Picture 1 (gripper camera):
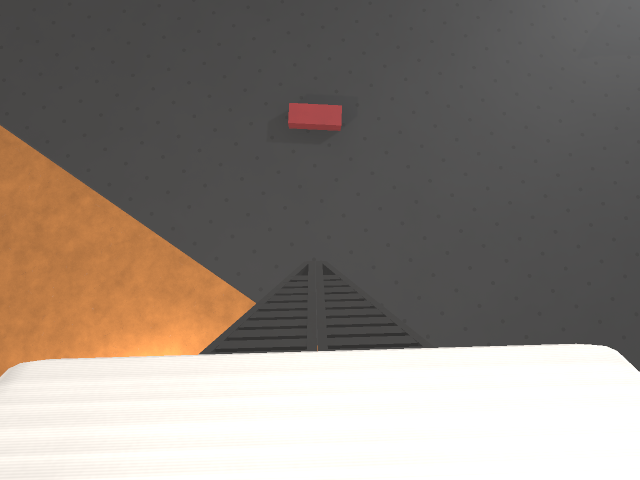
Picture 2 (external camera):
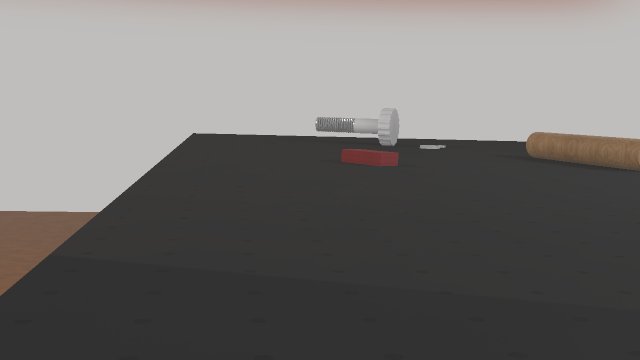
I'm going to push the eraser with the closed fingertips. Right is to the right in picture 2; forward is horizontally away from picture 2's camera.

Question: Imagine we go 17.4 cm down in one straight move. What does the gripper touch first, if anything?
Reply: The table
